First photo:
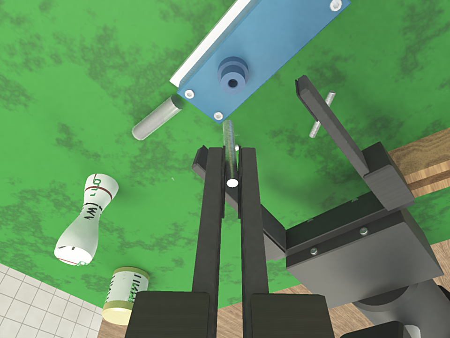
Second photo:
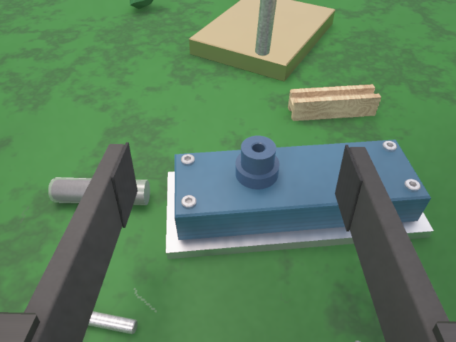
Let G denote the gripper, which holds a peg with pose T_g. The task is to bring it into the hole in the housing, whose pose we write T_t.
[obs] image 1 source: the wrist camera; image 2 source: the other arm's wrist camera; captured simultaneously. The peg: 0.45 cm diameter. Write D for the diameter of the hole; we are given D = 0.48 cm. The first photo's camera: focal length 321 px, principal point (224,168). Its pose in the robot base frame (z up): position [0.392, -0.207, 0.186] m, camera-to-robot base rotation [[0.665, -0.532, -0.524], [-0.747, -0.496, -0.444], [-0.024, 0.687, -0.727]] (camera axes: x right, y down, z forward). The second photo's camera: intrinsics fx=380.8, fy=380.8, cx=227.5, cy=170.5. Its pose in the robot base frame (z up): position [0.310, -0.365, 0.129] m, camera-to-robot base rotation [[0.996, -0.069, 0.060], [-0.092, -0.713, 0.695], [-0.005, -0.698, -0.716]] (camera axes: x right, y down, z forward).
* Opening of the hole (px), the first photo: (232,83)
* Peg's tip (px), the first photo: (227,123)
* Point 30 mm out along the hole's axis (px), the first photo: (232,116)
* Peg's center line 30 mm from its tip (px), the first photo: (231,171)
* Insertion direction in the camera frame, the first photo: [0.02, -0.69, 0.73]
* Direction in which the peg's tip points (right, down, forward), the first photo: [-0.04, -0.68, 0.73]
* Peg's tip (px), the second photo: (262,52)
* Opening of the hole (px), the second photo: (258,147)
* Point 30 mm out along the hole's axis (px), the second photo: (263,75)
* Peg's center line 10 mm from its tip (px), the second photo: (266,20)
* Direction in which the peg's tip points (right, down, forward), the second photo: [-0.04, 0.67, 0.74]
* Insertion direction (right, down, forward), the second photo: [0.01, 0.70, 0.72]
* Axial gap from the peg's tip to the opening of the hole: 37 mm
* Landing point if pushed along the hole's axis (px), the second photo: (256,143)
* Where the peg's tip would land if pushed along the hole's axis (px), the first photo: (229,81)
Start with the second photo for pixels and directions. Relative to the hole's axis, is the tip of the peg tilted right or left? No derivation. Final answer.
Left
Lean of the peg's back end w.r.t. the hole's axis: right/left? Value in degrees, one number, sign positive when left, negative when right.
-3
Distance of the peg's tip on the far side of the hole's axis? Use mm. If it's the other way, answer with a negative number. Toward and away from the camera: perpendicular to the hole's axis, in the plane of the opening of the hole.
2
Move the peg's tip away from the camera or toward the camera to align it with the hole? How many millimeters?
Toward, 2 mm
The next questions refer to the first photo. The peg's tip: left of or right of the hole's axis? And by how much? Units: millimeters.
Left, 2 mm
